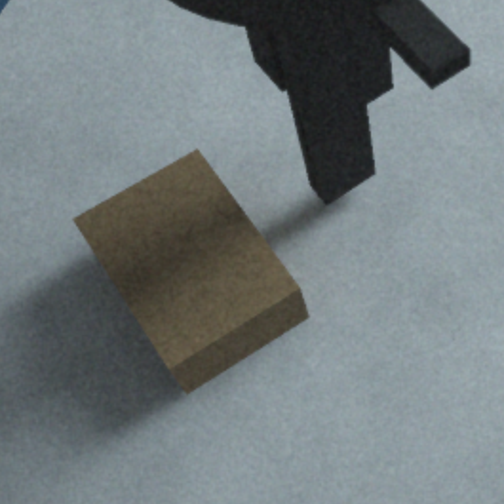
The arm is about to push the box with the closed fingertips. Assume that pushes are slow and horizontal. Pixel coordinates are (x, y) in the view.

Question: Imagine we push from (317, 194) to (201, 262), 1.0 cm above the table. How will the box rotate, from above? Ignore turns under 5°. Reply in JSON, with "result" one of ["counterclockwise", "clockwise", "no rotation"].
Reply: {"result": "no rotation"}
